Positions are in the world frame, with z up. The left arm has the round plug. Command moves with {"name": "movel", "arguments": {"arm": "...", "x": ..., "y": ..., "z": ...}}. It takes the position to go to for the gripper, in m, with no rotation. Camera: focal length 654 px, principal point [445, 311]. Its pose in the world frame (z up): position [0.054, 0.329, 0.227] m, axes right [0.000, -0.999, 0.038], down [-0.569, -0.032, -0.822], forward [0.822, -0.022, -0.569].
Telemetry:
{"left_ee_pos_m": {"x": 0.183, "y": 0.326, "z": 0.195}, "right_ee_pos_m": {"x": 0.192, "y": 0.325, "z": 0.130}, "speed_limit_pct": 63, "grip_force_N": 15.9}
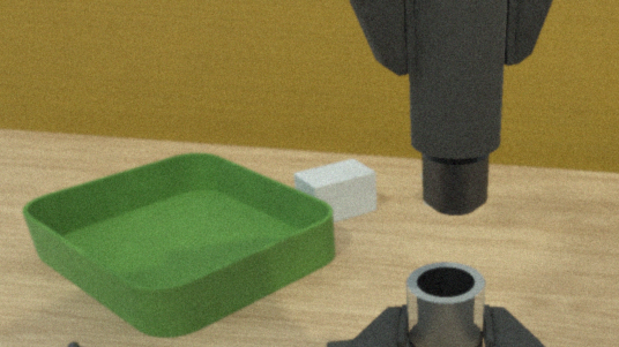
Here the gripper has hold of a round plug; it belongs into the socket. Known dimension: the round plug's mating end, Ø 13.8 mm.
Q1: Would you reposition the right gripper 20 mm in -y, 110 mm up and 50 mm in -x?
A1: {"name": "movel", "arguments": {"arm": "right", "x": 0.142, "y": 0.305, "z": 0.240}}
